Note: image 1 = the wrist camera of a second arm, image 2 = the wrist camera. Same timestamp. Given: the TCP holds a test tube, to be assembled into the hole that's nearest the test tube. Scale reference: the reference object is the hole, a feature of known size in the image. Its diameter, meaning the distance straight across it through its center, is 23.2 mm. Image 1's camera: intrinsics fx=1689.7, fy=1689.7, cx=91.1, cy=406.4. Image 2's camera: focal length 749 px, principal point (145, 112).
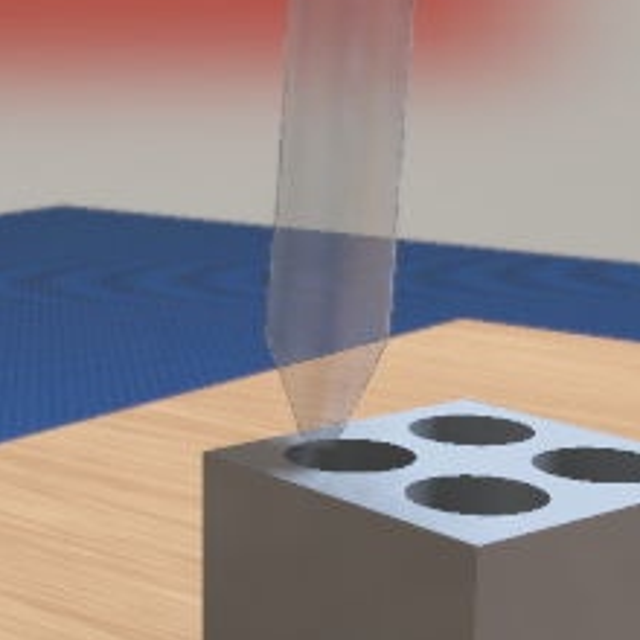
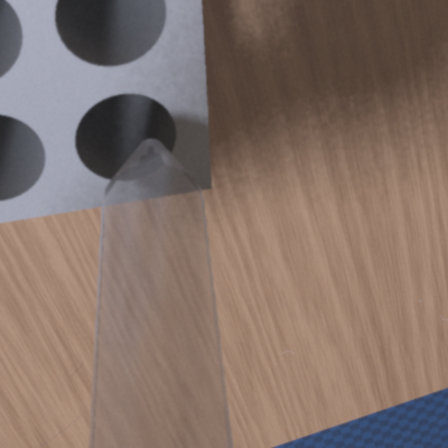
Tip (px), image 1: (318, 446)
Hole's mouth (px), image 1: (350, 455)
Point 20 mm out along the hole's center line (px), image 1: (352, 343)
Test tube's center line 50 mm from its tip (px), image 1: (340, 158)
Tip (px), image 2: (151, 148)
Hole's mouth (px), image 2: (126, 138)
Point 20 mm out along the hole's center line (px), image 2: (138, 189)
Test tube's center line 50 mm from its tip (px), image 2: (156, 324)
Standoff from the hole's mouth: 1.9 mm
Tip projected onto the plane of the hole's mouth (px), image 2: (149, 143)
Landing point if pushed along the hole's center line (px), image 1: (318, 457)

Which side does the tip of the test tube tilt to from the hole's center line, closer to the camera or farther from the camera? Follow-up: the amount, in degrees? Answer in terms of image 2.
Closer, 3°

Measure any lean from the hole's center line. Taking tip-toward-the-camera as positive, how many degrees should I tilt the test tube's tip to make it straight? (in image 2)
-3 degrees

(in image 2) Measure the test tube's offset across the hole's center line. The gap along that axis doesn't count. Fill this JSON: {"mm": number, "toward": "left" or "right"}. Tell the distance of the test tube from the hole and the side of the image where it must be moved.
{"mm": 5.0, "toward": "left"}

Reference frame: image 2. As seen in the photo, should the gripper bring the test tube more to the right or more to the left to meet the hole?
It should bring it more to the left.

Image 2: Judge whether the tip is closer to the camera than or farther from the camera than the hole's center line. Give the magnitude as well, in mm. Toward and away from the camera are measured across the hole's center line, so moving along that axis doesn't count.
Farther, 2.9 mm

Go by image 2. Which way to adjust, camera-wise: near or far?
Near.

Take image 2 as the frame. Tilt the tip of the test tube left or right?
Left

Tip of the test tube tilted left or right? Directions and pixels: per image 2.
Right

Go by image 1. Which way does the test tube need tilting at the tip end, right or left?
Right

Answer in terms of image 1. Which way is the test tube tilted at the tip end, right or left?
Left
